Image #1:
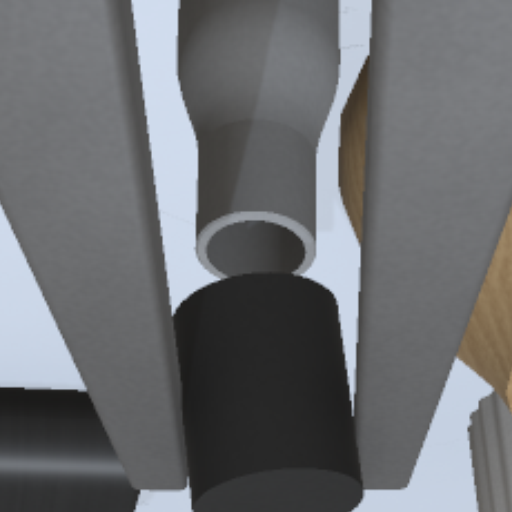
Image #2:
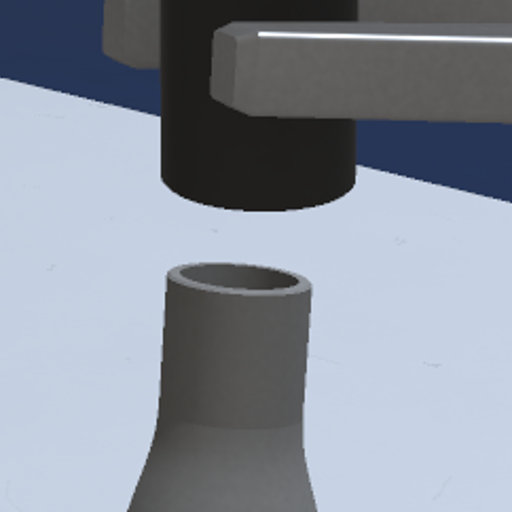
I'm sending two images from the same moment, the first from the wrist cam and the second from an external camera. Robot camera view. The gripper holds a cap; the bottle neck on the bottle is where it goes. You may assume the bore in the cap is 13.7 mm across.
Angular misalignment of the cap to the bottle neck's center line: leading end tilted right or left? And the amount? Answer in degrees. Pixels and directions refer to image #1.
7 degrees left

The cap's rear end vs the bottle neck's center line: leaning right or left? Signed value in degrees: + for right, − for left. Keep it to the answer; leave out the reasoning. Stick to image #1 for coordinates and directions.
7

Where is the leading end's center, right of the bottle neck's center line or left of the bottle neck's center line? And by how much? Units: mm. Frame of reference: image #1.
0 mm

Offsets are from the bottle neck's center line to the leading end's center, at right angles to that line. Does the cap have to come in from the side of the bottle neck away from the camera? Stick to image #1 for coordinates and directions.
No

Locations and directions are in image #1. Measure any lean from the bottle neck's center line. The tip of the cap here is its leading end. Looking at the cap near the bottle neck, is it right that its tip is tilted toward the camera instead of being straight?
Yes
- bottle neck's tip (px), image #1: (255, 252)
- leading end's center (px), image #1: (255, 313)
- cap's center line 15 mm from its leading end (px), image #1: (271, 445)
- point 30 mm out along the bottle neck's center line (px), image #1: (252, 498)
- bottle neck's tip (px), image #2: (239, 276)
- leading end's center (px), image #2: (258, 180)
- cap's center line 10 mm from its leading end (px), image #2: (259, 73)
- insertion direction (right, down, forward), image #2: [-0.11, 0.96, 0.26]
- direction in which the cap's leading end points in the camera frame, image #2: [-0.08, 0.90, 0.42]
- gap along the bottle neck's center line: 9 mm
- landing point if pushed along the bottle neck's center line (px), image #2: (252, 276)
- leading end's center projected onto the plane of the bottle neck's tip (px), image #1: (256, 245)
